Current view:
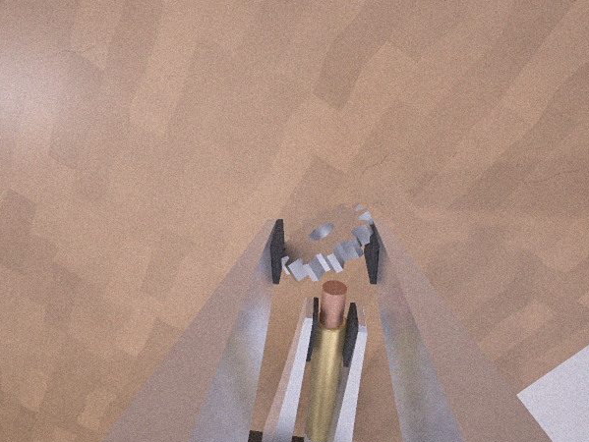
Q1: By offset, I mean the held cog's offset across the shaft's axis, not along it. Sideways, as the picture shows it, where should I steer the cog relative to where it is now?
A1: Further right
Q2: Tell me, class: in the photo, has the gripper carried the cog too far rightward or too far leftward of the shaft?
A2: It has carried it too far leftward.
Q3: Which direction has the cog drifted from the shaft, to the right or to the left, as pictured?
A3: It has drifted to the left.
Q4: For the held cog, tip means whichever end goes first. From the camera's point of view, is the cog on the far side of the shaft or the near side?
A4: The far side
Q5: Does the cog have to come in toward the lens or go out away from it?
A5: in
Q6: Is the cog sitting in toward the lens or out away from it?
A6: out
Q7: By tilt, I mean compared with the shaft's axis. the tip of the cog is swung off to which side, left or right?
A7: right
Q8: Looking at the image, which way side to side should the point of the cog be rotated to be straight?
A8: Left
